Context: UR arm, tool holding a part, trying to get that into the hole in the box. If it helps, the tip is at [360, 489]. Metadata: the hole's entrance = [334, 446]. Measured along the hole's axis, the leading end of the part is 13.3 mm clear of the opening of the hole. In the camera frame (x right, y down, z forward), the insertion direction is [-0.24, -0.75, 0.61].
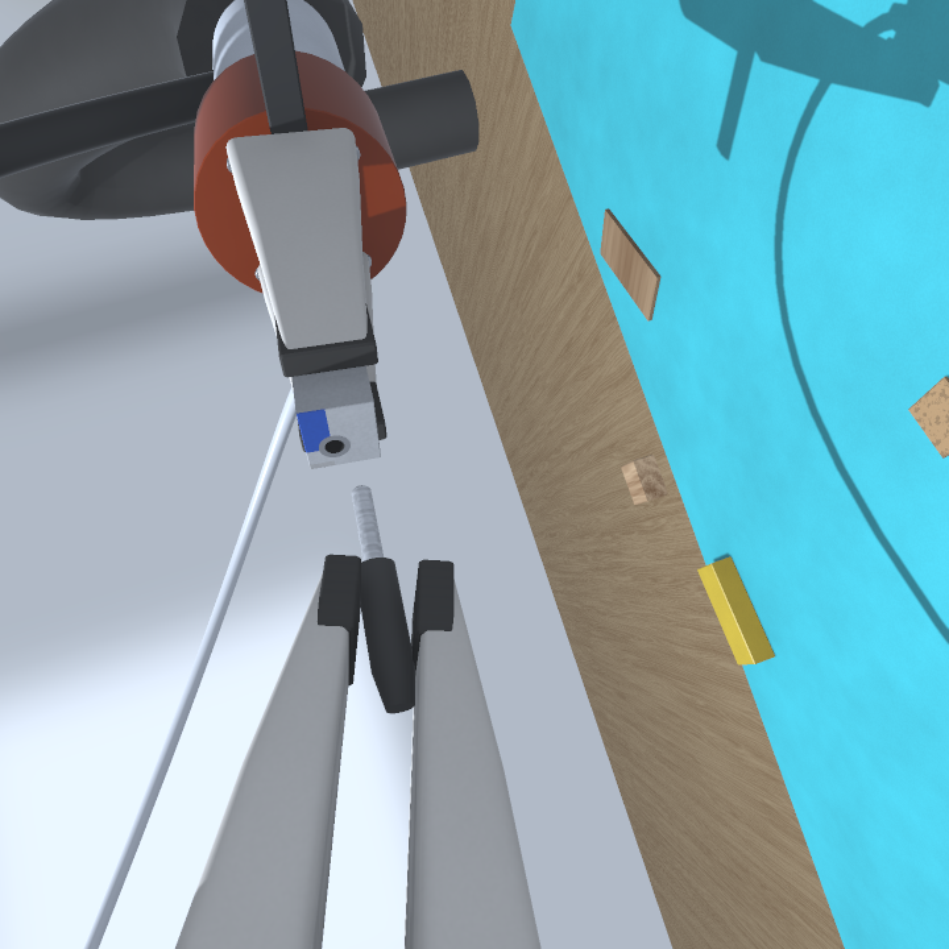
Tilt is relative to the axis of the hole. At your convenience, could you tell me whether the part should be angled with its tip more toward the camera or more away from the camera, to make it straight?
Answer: Away

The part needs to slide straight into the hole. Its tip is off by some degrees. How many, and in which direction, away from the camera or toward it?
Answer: 5.3 degrees, toward the camera.

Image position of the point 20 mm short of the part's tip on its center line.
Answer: [376, 576]

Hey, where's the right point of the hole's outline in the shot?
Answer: [344, 445]

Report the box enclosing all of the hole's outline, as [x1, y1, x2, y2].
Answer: [324, 439, 344, 453]

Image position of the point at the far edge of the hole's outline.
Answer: [335, 453]

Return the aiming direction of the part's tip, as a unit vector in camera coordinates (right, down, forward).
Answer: [-0.24, -0.81, 0.54]

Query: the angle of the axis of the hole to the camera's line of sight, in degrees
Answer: 47.4

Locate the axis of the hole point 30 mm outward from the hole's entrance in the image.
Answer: [353, 563]

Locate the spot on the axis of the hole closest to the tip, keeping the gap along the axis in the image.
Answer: [342, 494]

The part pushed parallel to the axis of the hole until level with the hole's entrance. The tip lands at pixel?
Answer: [351, 441]

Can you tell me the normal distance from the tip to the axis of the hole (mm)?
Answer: 4
